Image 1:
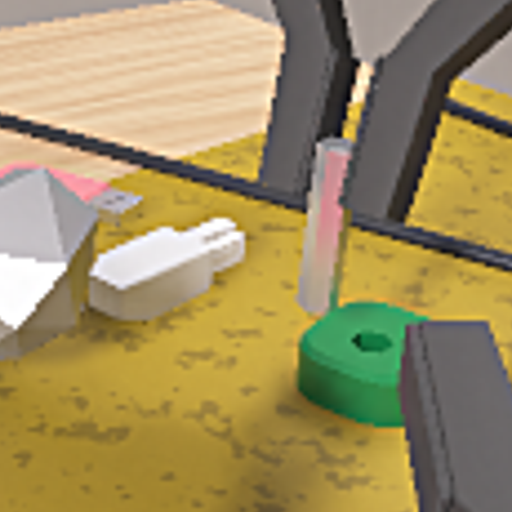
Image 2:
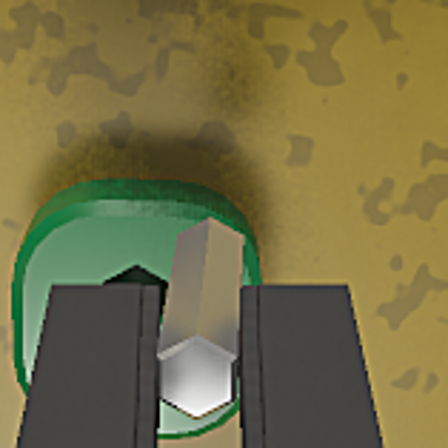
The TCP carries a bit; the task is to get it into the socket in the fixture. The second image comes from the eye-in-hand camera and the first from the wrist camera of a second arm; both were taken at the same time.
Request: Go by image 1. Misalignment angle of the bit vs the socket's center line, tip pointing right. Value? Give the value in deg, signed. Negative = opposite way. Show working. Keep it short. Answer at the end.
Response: Tip at [316, 306]
30 mm back along its center line: [335, 172]
If it were straight, that would be at [326, 172]
The difference has a component of 8.8 px right
At about 5.1 px/mm, that's 8.8 / 5.1 = 1.7 mm
Its tail end leans asin(1.7 / 30) = 3° that way, so its tip points left
=> -3
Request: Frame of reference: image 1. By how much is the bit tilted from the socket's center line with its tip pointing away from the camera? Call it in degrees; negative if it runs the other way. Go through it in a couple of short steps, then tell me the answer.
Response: If it were straight, the bit would be seen about 62° from end-on
It's seen about 62° from end-on
Its tail end leans 62 - 62 = 0°
=> 0
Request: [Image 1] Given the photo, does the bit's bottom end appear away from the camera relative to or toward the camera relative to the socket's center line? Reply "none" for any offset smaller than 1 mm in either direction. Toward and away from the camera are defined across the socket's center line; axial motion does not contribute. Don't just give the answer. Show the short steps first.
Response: Image 1: tip at [316, 306], socket at [371, 342]
Image 2: tip at [210, 251], socket at [136, 301]
Let g be the gap along the axis, d the offset away from image 1's camera, and s the offset to the right in image 1
s ≈ -12.2 mm
In image 1 it looks 6.1 mm out along the axis: 0.87 g + 0.5 d + 0.01 s = 6.1
In image 2 it looks -6.5 mm out along the axis: 0.33 g + 0.78 d + 0.53 s = -6.5
Solving: g = 9.5 mm, d = -4.1 mm
=> Toward
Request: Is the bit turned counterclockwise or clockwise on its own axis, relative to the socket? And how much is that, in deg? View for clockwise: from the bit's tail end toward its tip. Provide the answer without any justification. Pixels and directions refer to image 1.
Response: 1° counterclockwise
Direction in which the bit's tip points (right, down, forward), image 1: [-0.08, 0.87, 0.48]
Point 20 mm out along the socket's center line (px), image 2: [129, 360]
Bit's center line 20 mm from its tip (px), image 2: [203, 316]
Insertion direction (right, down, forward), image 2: [0.00, -0.31, 0.95]
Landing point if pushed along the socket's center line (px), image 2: [209, 228]
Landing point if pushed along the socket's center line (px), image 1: [313, 346]
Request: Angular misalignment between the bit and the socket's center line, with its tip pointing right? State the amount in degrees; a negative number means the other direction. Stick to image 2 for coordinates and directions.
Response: 2
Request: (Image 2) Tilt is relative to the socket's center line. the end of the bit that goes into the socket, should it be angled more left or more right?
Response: left
